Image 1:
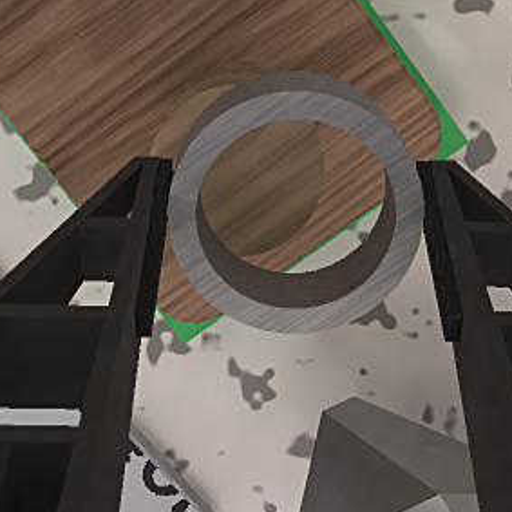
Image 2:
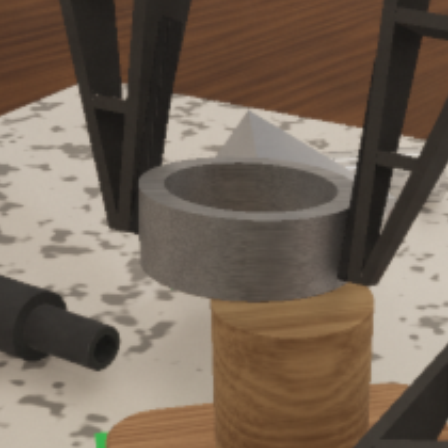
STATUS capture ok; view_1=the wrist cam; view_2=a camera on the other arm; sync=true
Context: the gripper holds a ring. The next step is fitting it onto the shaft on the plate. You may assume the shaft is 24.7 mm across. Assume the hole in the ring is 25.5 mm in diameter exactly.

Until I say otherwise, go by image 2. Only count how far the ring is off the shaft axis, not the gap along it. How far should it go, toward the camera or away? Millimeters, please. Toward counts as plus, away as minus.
+4.6 mm
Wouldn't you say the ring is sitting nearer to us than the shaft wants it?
No
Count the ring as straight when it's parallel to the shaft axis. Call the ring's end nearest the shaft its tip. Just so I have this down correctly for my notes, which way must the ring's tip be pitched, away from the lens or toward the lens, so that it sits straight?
Away
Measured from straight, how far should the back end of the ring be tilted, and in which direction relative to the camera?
5°, toward the camera
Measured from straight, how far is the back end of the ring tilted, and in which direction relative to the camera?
5°, away from the camera
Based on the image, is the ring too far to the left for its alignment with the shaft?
Yes
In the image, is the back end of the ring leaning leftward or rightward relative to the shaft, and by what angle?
Rightward, 2°
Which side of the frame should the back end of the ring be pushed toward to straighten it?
Left
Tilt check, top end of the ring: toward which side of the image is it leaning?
Right
